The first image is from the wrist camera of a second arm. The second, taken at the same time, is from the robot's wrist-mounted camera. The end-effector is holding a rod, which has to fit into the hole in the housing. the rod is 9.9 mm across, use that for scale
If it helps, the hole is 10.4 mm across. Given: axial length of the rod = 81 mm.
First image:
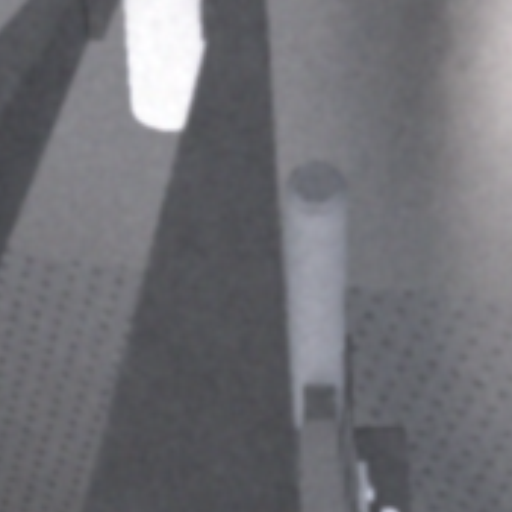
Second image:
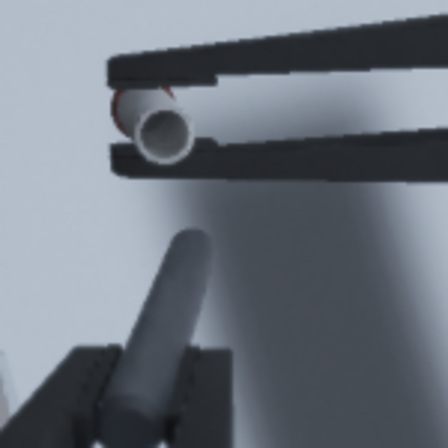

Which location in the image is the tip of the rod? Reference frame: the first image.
[316, 183]

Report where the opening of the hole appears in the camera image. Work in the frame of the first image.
[175, 103]

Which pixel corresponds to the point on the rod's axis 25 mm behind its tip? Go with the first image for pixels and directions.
[316, 268]

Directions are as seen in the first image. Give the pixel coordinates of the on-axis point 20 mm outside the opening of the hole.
[181, 206]

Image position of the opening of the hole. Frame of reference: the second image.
[164, 134]

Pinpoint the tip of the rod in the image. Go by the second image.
[193, 249]

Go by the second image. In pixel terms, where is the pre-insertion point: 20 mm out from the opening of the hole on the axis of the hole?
[180, 153]

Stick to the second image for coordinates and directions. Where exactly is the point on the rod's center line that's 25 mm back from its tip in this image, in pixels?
[178, 289]

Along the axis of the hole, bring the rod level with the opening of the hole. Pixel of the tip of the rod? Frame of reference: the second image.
[182, 232]

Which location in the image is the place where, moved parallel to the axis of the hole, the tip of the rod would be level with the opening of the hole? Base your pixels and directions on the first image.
[315, 117]

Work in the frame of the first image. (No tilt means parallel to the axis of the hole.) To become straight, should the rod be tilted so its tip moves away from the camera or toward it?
It should be tilted so its tip moves away from the camera.

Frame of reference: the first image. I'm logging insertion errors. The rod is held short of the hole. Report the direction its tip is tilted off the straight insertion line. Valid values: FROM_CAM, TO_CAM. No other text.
TO_CAM

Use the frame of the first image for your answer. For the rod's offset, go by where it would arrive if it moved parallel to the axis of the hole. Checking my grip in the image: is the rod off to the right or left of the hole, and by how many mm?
Right, 21.5 mm

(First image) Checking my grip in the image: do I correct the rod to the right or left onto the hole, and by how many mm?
Left, 21.5 mm

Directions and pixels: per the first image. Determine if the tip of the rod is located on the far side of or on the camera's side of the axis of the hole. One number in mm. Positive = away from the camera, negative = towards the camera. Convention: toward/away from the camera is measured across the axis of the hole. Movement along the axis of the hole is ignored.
-5.4

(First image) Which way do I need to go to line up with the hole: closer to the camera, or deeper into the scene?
Deeper into the scene.

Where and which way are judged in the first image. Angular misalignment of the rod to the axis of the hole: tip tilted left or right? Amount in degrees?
1° left

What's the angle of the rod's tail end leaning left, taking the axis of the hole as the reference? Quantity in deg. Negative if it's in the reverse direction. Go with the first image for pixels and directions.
-1

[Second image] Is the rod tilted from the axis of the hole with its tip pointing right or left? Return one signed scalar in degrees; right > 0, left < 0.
17

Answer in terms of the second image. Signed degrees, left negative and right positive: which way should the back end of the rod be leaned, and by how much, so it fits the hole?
+17°
